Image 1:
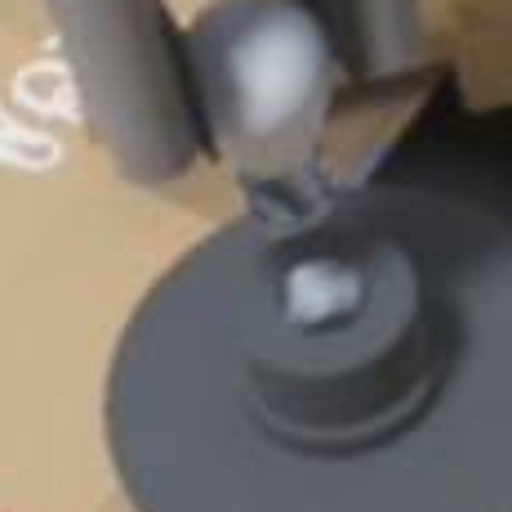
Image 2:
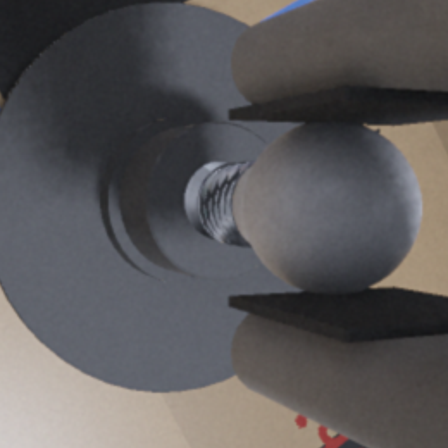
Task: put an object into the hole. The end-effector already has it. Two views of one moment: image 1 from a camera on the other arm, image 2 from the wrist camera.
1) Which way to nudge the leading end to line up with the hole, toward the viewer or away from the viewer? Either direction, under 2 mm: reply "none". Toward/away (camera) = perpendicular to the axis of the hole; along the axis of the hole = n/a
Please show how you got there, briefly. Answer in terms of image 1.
Image 1: leading end at (288, 201), hole at (323, 296)
Image 2: leading end at (233, 203), hole at (221, 200)
Let g be the gap along the axis, d the offset away from image 1's camera, and s the offset to the right in image 1
s ≈ -1.5 mm
In image 1 it looks 13.3 mm out along the axis: 0.63 g + 0.77 d = 13.3
In image 2 it looks 1.7 mm out along the axis: 0.44 g - 0.87 d + 0.21 s = 1.7
Solving: g = 14.8 mm, d = 5.2 mm
=> toward
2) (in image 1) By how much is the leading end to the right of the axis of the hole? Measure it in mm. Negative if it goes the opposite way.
-1.5
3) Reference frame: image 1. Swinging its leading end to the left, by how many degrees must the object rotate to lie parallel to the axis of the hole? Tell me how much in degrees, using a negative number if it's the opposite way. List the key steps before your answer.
Leading end at (288, 201)
30 mm back along its center line: (246, 38)
If it were straight, that would be at (247, 40)
The difference has a component of 0.6 px to the left
At about 8.21 px/mm, that's 0.6 / 8.21 = 0.1 mm
Its back end leans asin(0.1 / 30) = 0° that way
=> 0
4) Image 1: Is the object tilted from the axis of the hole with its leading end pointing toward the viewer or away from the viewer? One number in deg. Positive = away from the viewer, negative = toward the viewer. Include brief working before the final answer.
Leading end at (288, 201)
30 mm back along its center line: (246, 38)
If it were straight, that would be at (247, 40)
The difference has a component of 2.5 px away from the viewer
At about 5.76 px/mm, that's 2.5 / 5.76 = 0.4 mm
Its back end leans asin(0.4 / 30) = 1° that way, so its leading end points toward the viewer
=> -1
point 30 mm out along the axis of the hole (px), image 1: (287, 149)
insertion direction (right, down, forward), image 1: [0.11, 0.60, 0.79]
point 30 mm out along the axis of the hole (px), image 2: (325, 204)
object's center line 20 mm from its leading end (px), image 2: (307, 206)
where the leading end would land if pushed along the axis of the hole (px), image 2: (190, 201)
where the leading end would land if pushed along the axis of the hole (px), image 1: (306, 271)
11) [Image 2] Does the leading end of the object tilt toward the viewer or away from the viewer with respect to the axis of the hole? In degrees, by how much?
away, 1°
